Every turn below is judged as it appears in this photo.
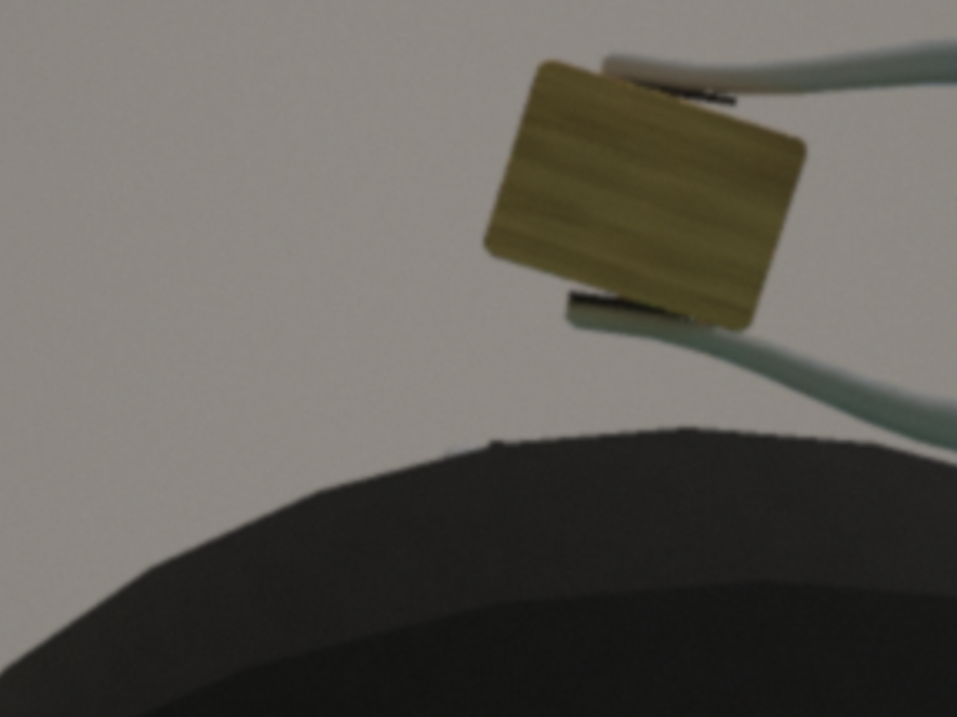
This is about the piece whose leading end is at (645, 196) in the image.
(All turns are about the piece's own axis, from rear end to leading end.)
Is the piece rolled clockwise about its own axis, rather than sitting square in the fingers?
Yes

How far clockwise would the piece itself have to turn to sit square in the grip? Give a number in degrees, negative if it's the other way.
-9
